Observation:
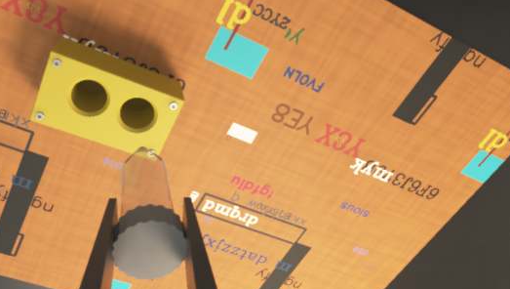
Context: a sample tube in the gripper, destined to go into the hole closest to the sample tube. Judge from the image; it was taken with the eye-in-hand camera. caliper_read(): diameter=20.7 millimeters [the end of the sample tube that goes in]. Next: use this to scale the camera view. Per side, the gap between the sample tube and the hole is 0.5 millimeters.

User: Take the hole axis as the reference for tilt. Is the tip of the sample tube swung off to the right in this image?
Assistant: No.
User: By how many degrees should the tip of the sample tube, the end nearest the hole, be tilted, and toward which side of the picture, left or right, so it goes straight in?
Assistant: 3° to the right
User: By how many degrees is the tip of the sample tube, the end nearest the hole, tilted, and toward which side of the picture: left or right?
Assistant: 3° to the left
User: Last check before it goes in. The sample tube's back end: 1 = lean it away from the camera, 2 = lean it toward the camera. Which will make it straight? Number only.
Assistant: 1
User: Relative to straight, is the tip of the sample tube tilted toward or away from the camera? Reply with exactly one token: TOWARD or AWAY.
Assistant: AWAY
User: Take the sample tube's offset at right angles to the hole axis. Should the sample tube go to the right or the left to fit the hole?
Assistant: It should go to the left.
